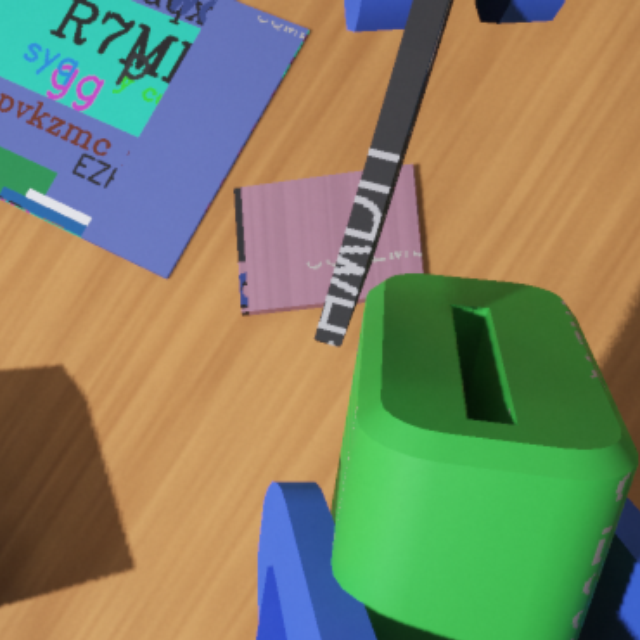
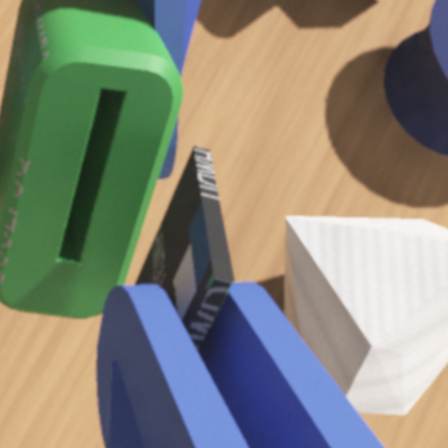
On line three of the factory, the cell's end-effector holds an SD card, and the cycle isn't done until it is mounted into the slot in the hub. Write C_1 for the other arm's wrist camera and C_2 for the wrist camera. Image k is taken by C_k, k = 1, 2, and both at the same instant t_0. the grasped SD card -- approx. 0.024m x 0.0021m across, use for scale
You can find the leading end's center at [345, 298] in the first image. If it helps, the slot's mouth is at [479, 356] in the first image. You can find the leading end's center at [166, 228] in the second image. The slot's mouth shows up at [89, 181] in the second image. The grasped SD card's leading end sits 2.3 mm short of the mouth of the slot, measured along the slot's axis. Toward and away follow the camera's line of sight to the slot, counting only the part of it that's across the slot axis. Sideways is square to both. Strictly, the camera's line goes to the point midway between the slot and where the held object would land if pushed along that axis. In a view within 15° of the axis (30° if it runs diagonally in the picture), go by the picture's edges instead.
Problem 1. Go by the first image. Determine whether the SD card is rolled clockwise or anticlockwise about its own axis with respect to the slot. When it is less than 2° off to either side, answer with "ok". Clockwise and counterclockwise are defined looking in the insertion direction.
Clockwise
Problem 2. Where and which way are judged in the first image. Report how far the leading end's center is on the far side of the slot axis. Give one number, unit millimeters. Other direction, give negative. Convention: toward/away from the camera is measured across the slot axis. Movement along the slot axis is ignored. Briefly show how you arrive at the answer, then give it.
The first image: leading end at [345, 298], slot at [479, 356]
The second image: leading end at [166, 228], slot at [89, 181]
Let g be the gap along the axis, d the offset away from the first image's camera, and s the offset to the right in the first image
s ≈ -11.5 mm
In the first image it looks 3.0 mm out along the axis: 0.94 g + 0.34 d + 0.02 s = 3.0
In the second image it looks 8.7 mm out along the axis: 0.46 g + 0.78 d - 0.43 s = 8.7
Solving: g = 2.2 mm, d = 3.5 mm
Answer: +3.5
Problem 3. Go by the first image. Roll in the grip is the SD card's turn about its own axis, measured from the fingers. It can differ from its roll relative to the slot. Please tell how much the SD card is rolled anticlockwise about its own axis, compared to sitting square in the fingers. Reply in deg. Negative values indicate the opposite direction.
-12
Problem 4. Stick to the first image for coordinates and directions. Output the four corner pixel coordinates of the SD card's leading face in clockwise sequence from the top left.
[350, 258], [371, 263], [340, 348], [313, 341]
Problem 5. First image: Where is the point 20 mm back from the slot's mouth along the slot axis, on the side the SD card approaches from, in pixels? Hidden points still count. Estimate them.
[542, 90]
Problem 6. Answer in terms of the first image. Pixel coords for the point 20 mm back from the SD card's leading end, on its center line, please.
[422, 44]
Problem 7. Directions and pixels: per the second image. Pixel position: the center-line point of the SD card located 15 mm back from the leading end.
[170, 287]
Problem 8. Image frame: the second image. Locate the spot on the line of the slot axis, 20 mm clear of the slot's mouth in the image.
[107, 259]
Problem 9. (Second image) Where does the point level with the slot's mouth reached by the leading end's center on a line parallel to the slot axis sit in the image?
[163, 220]
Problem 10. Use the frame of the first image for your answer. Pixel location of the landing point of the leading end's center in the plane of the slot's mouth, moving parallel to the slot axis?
[341, 323]
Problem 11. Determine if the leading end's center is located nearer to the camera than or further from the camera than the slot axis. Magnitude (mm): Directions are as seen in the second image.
Further, 9.2 mm
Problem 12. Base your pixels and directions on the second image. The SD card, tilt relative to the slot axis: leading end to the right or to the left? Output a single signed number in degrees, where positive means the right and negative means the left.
+7
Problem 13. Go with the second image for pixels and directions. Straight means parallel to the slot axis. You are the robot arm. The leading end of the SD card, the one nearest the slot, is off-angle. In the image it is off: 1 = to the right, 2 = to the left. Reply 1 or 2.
1
